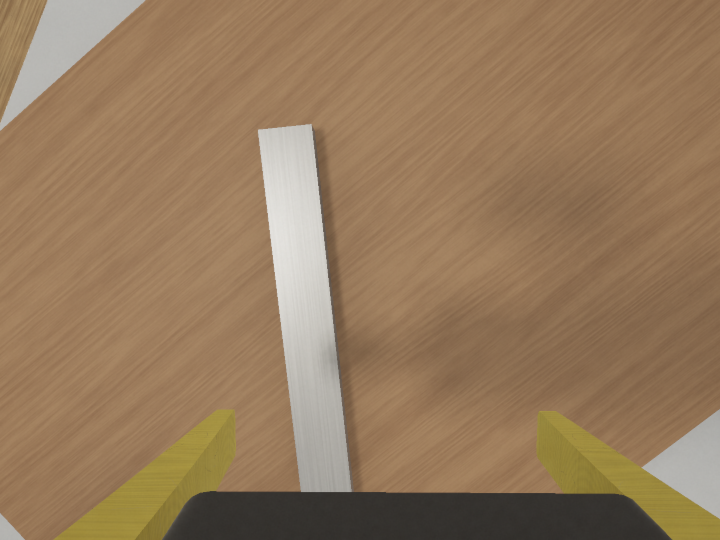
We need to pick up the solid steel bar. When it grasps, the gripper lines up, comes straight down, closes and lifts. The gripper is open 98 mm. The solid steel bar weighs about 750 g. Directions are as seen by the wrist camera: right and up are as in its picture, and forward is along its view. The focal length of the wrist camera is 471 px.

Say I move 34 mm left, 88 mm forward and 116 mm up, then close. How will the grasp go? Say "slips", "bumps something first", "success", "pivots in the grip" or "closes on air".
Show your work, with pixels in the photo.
Open fingertips: (213, 145) and (405, 145)
Their height above the table: 8 mm
Way in: clear.
The fingers overlap it by 8 mm from their tips.
Width at the pads: 27 mm
Once gripped, the pads press on it head-on.
Weight: about 750 g
Center of mass: (311, 343), 104 mm horizontally from the middle of where it's gripped
That's more twist than the pads can resist.
Answer: pivots in the grip

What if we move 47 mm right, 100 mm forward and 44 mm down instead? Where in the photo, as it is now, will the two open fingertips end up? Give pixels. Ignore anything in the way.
(371, 449) and (553, 450)
